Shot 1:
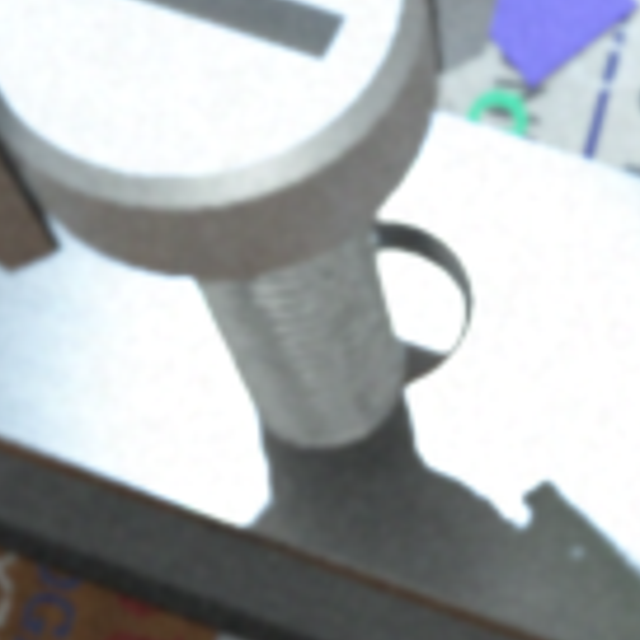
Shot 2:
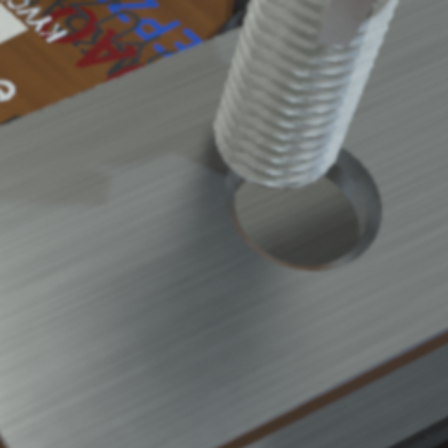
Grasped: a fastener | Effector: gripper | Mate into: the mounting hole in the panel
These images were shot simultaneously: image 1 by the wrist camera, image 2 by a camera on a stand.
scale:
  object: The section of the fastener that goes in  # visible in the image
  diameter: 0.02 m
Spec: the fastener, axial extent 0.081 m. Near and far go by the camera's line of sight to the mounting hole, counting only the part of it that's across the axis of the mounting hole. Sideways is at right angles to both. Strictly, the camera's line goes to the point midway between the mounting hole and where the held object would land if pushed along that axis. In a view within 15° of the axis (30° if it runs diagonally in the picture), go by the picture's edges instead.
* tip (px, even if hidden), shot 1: [325, 374]
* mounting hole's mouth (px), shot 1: [377, 303]
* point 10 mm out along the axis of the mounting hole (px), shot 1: [368, 267]
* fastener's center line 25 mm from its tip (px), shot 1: [294, 287]
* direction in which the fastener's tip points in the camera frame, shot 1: [0.00, 0.41, 0.91]
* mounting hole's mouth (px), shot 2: [303, 201]
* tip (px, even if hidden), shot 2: [275, 139]
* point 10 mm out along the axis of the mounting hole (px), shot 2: [318, 166]
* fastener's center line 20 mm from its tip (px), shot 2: [300, 65]
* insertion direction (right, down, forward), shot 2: [-0.16, 0.50, 0.85]
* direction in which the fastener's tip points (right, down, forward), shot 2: [-0.14, 0.50, 0.85]
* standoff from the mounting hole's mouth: 0.3 mm
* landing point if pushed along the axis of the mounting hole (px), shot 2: [274, 140]
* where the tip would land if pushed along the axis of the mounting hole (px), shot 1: [325, 375]
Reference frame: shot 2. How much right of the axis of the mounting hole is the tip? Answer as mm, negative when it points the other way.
-7.6
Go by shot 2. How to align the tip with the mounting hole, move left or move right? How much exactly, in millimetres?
7.6 mm right
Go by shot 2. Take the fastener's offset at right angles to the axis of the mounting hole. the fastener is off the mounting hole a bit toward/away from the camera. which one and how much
away, 8.5 mm
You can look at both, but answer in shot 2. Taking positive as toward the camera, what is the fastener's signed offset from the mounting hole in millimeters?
-8.5 mm
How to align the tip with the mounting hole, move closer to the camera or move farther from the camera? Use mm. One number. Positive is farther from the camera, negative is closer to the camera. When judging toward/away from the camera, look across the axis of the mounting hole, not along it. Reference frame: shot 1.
7.6
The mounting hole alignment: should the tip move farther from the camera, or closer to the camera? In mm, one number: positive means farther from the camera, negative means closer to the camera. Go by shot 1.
7.6
